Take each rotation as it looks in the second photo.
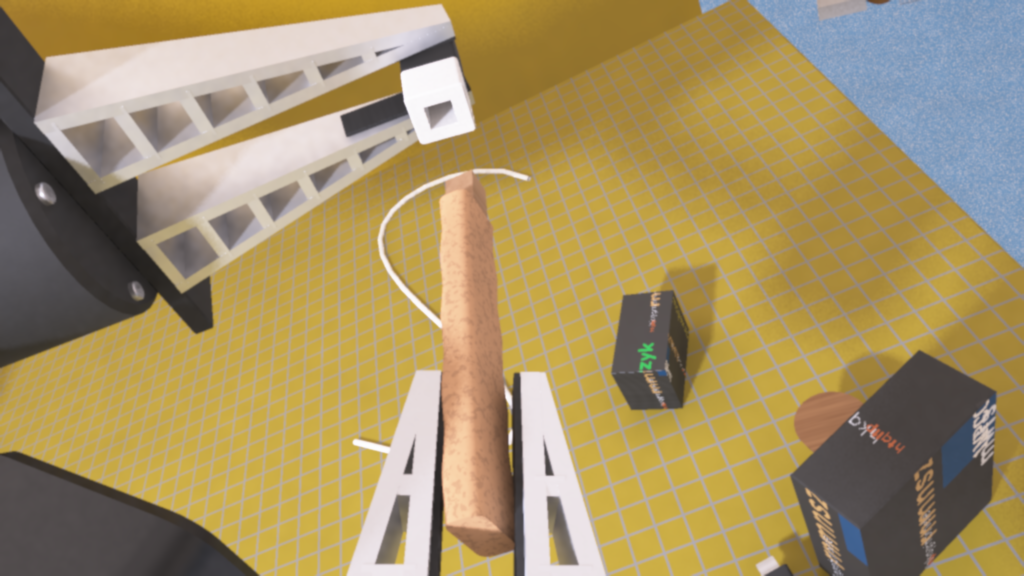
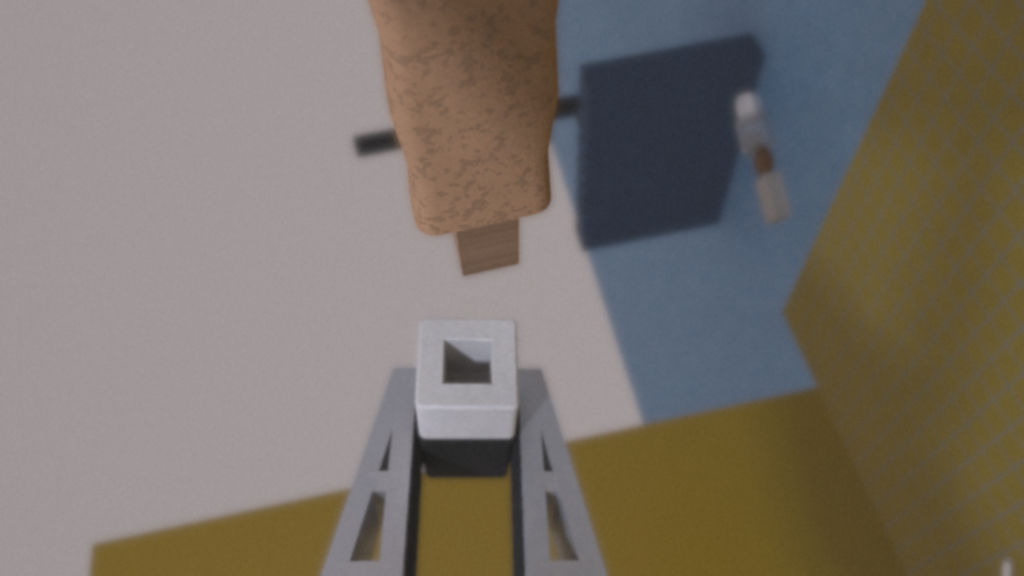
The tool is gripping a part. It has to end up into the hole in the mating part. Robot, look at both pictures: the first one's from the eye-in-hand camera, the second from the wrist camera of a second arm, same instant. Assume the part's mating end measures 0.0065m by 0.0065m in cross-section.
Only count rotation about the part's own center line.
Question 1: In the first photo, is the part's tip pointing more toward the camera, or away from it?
away
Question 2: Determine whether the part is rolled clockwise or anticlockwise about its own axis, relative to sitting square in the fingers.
anticlockwise
